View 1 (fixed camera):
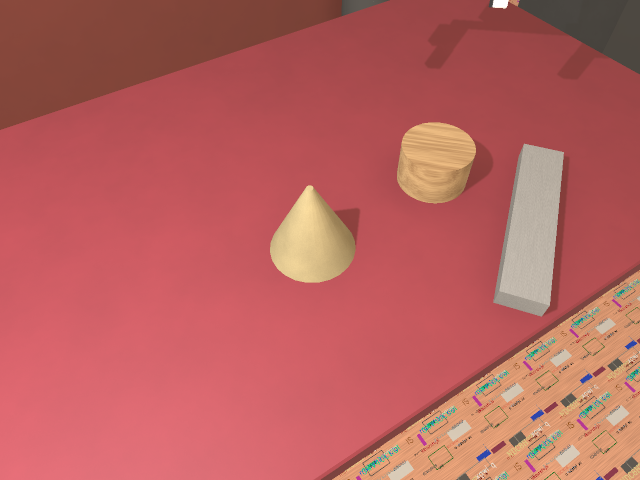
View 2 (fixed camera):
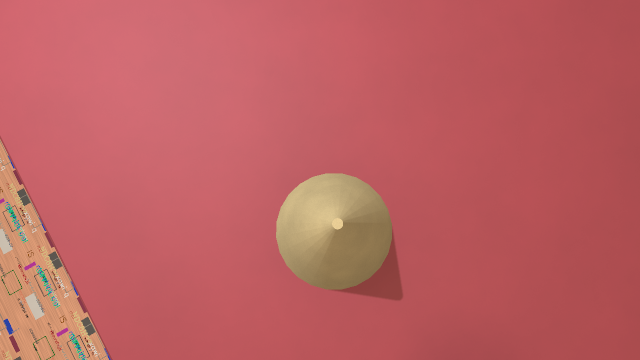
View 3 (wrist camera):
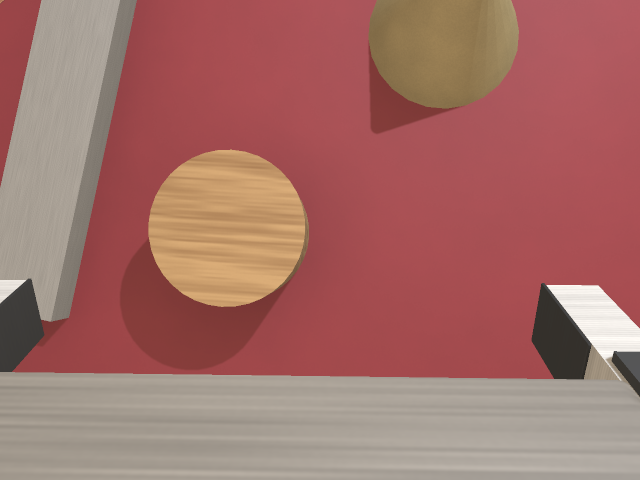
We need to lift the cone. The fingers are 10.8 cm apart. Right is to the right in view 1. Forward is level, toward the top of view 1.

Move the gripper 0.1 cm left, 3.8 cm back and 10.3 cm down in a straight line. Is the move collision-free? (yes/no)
yes
